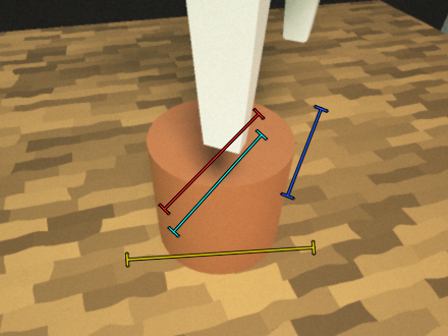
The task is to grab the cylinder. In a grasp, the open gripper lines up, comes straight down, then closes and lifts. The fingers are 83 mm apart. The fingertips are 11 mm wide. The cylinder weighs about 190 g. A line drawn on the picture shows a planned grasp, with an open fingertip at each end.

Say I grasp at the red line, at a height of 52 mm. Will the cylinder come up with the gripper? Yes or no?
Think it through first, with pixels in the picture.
Open fingertips: (164, 209) and (258, 113)
Way in: clear.
The fingers overlap it by 10 mm from their tips.
Width at the pads: 65 mm
Once gripped, the pads press on it head-on.
Weight: about 190 g
Center of mass: (219, 185), 1 mm horizontally from the middle of where it's gripped
The pads can hold that.
Answer: Yes
